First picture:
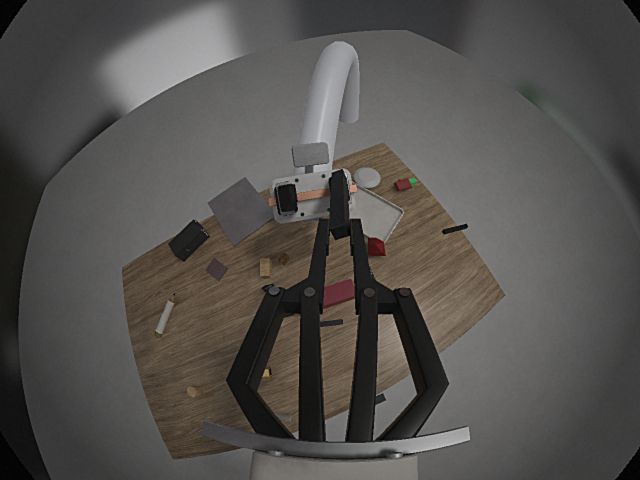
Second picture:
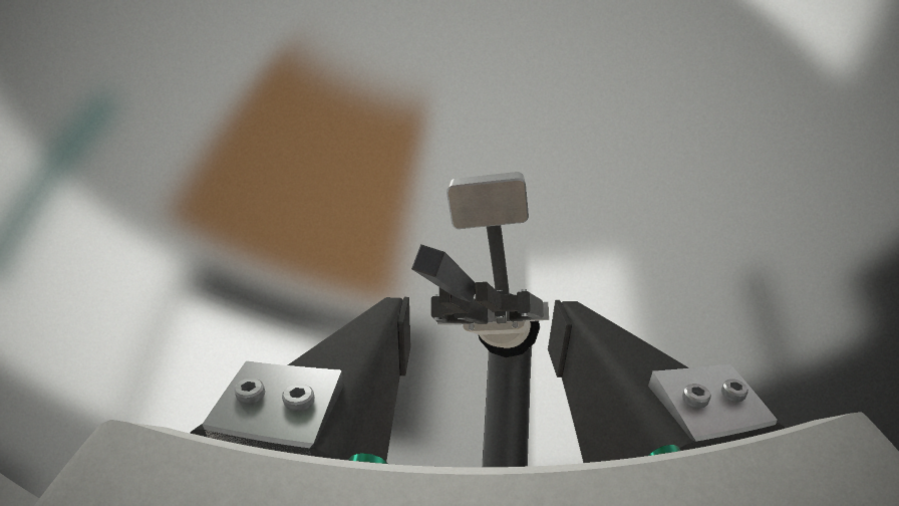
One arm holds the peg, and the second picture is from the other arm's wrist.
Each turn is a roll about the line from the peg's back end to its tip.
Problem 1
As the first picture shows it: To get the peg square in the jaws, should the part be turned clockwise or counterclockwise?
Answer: clockwise
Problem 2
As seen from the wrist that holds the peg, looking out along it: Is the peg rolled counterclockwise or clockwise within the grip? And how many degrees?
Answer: counterclockwise, 21.6°
